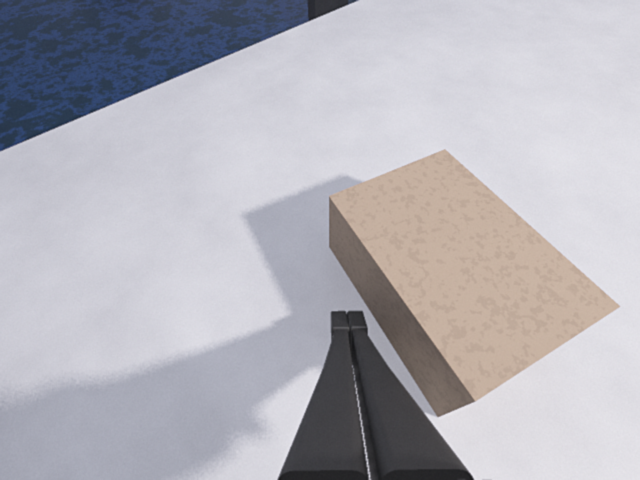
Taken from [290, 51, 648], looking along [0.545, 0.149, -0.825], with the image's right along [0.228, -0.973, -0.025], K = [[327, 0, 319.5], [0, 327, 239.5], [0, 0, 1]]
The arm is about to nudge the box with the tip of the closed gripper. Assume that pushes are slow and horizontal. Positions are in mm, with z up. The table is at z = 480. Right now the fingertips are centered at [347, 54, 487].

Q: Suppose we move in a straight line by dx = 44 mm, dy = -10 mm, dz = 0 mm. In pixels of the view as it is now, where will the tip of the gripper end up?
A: [378, 258]

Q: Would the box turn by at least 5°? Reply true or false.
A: true
